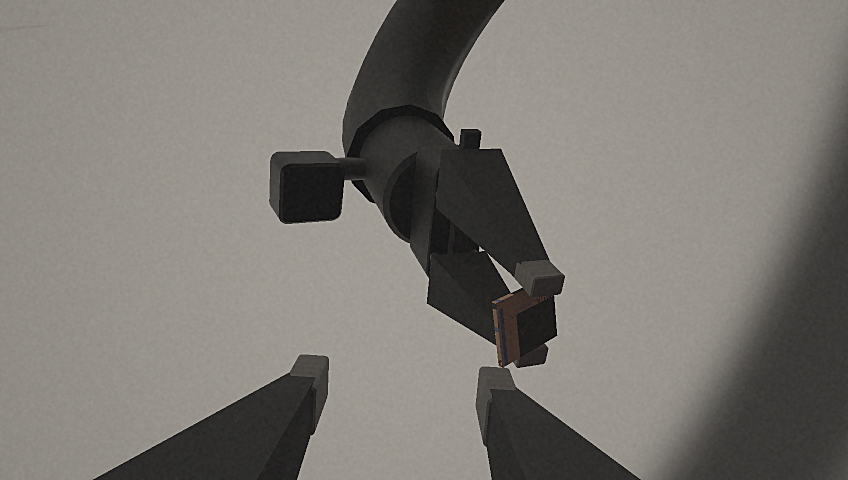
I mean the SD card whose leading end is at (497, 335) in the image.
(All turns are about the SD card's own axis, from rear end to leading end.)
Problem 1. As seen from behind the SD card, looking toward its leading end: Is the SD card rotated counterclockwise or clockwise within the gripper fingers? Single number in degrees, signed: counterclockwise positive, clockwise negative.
-18
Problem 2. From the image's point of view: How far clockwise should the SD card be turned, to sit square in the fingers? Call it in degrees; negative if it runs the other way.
18
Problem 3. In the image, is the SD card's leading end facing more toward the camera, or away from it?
toward
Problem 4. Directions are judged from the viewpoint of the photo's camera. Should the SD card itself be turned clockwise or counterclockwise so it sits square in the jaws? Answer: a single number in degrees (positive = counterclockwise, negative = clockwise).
-18
